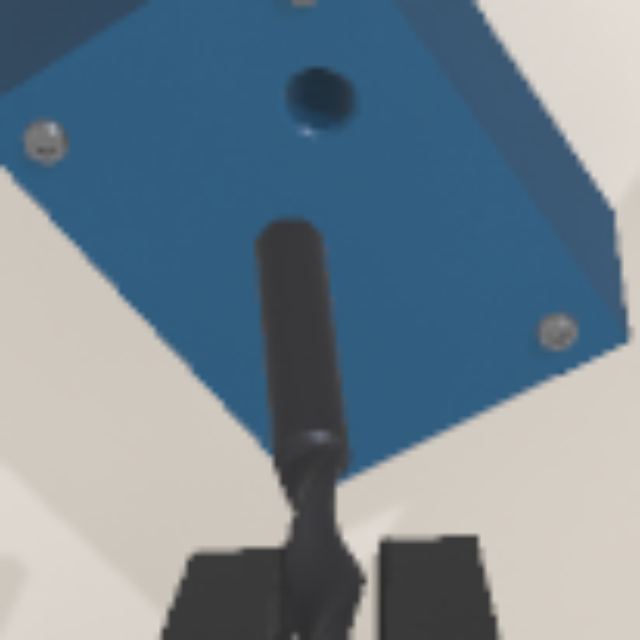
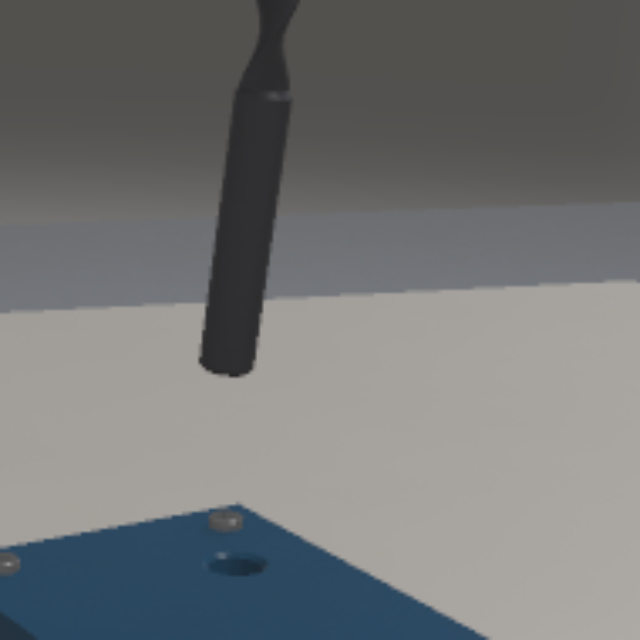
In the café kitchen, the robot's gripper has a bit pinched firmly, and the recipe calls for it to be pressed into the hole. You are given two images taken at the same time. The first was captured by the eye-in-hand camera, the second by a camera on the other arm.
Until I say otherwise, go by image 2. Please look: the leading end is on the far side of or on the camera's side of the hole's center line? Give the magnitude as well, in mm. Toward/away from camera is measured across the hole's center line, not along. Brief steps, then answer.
Image 2: leading end at (225, 370), hole at (235, 563)
Image 1: leading end at (289, 242), hole at (318, 102)
Let g be the gap along the axis, d the offset away from image 2's camera, and s the offset to the right in image 2
s ≈ -1.9 mm
In image 2 it looks 20.1 mm out along the axis: 0.93 g + 0.36 d = 20.1
In image 1 it looks 11.5 mm out along the axis: 0.52 g - 0.85 d - 0.05 s = 11.5
Solving: g = 21.7 mm, d = -0.2 mm
Answer: camera's side, 0.2 mm

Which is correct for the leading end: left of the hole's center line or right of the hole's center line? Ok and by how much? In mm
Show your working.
Leading end at (225, 370), hole at (235, 563)
Gap along the axis ≈ 21.7 mm
Pushed straight in, it lands at (218, 563)
Its miss has a component of 17.0 px left
Scale that way ≈ 9.11 px/mm
Offset = 17.0 / 9.11 = 1.9 mm
Answer: left, 1.9 mm

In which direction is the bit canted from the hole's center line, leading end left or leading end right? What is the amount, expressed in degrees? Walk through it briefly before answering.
Leading end at (225, 370)
30 mm back along its center line: (266, 73)
If it were straight, that would be at (237, 70)
The difference has a component of 29.2 px right
At about 10.2 px/mm, that's 29.2 / 10.2 = 2.9 mm
Its tail end leans asin(2.9 / 30) = 6° that way, so its leading end points left
Answer: left, 6°
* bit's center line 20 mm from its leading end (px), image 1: (305, 392)
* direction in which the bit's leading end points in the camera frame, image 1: [-0.10, -0.75, 0.65]
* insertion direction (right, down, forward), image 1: [-0.01, -0.76, 0.65]
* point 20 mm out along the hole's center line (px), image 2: (242, 385)
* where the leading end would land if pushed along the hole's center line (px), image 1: (297, 104)

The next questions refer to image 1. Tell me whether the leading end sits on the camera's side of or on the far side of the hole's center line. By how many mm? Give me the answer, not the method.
far side, 0.3 mm

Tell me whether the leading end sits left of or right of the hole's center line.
left

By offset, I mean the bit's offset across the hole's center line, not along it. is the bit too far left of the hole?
yes
